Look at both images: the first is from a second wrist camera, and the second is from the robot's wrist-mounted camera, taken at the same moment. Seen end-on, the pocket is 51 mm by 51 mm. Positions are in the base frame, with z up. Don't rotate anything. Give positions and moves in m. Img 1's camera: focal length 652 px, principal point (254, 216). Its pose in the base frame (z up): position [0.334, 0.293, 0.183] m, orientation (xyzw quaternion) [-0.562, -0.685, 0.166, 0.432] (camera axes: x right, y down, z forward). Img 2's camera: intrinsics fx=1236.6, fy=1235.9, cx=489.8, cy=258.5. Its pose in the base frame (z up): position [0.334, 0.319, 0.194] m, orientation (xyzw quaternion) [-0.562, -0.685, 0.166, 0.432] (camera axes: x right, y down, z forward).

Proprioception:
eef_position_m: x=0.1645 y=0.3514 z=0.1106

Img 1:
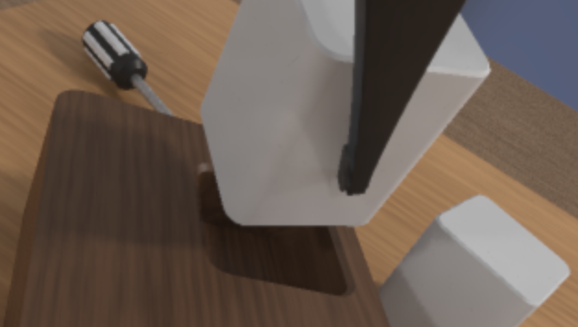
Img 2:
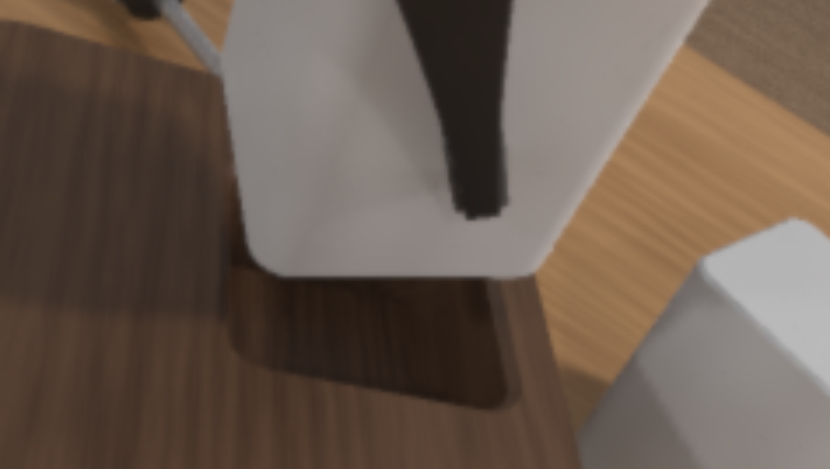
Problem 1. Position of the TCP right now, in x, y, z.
x=0.1645 y=0.3514 z=0.1106
